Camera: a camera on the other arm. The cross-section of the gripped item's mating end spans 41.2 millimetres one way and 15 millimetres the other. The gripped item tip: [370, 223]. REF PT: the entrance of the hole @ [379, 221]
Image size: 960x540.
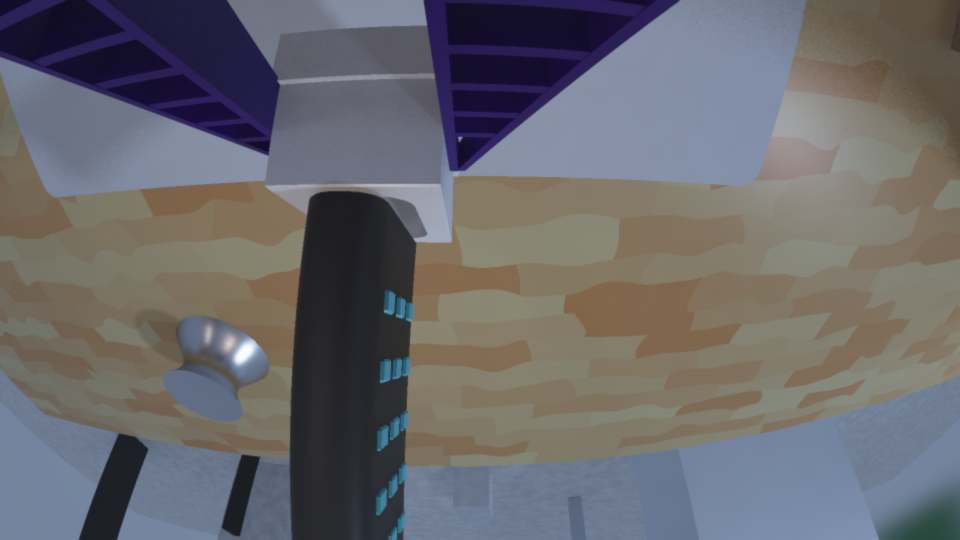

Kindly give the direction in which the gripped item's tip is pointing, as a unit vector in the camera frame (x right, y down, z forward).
[0.04, -0.98, 0.20]
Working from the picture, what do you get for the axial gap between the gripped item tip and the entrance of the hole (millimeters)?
2 mm
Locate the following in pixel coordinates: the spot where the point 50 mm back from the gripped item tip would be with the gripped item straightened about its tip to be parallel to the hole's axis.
[367, 463]
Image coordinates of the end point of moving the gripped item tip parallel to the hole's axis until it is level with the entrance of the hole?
[370, 212]
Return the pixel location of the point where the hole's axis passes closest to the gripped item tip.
[378, 231]
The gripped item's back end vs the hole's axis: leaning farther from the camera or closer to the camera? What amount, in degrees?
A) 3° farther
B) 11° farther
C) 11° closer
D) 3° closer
D
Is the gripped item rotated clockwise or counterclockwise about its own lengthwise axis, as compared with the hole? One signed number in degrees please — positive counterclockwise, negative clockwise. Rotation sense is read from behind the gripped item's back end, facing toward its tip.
3
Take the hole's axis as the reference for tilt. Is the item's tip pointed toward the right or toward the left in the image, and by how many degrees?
Toward the right, 3°
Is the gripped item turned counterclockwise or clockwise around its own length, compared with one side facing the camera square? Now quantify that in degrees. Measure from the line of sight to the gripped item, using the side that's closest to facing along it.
Counterclockwise, 16°
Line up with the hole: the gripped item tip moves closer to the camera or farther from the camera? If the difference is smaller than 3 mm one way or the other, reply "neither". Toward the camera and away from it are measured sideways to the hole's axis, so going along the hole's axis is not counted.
Farther
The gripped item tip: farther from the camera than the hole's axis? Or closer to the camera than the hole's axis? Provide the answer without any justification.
Closer
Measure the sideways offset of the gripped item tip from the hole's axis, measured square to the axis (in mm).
9 mm
